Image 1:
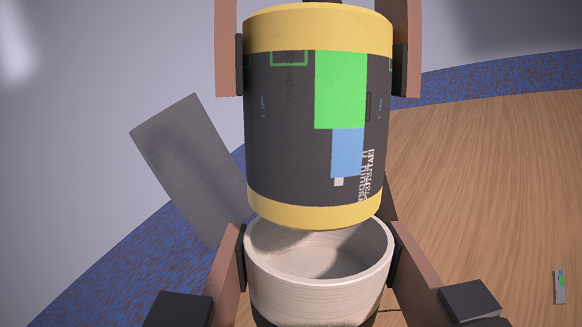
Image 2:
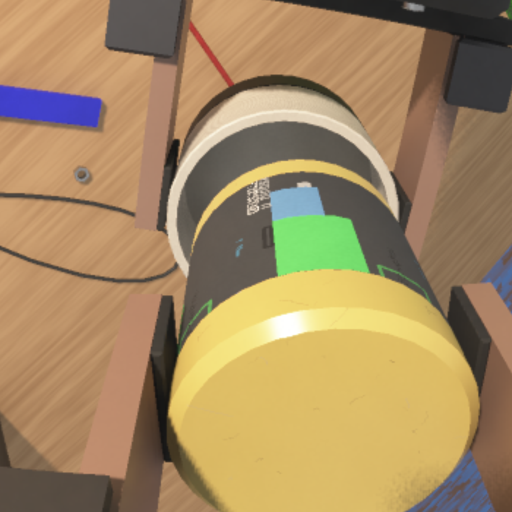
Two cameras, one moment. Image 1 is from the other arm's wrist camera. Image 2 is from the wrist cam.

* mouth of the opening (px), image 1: [319, 233]
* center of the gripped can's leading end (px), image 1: [314, 199]
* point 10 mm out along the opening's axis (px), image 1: [320, 209]
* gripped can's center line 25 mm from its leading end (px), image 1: [316, 130]
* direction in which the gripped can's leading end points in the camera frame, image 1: [0.00, 0.95, 0.31]
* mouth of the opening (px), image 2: [283, 224]
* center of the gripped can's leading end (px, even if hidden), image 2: [297, 254]
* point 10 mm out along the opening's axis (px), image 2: [286, 242]
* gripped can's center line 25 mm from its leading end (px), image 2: [306, 315]
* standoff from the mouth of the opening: 13.6 mm
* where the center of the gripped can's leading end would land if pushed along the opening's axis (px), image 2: [292, 228]
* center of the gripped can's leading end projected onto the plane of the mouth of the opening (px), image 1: [312, 232]
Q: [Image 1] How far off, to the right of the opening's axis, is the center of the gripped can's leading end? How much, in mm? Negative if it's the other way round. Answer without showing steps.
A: -2.5
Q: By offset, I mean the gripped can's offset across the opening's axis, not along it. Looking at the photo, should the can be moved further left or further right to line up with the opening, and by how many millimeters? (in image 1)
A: Further right, 2.5 mm
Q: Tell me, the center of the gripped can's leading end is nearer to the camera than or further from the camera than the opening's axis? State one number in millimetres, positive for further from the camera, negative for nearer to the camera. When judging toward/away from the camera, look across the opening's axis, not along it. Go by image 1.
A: 0.5
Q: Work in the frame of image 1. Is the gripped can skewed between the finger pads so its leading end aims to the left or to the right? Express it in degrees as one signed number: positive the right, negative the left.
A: 0
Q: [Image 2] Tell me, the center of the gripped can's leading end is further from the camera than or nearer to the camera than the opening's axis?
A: further
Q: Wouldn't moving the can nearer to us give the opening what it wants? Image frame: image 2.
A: Yes
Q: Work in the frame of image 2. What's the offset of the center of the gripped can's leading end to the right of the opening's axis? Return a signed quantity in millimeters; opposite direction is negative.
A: 2.0
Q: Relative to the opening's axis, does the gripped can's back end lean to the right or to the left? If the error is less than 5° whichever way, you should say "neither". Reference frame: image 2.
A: neither
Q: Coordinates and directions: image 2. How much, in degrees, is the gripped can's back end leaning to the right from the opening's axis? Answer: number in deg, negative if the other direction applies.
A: 0
